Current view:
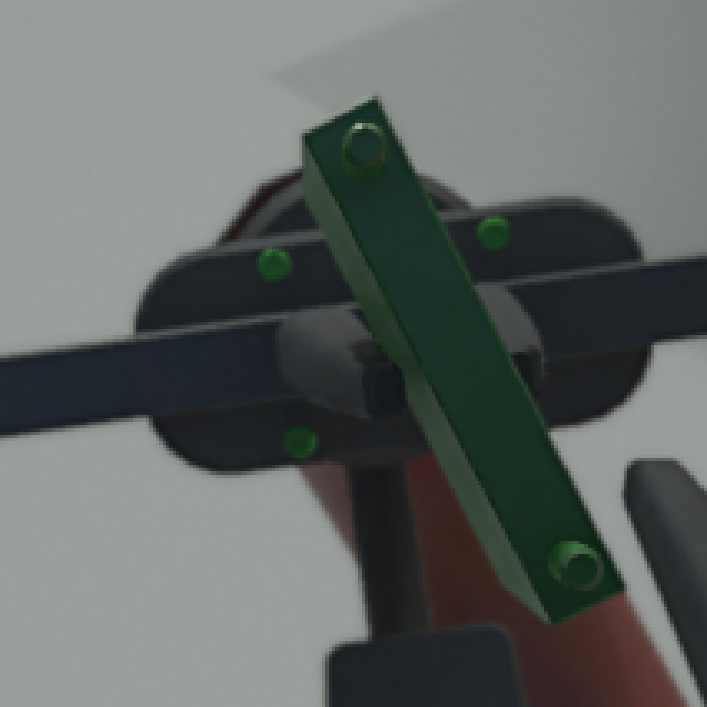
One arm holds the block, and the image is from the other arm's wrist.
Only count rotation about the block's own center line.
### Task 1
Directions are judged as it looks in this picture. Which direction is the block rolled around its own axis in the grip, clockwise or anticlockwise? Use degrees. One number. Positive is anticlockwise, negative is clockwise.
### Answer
19.1
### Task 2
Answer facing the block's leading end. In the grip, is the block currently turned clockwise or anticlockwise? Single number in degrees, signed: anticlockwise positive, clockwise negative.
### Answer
19.1
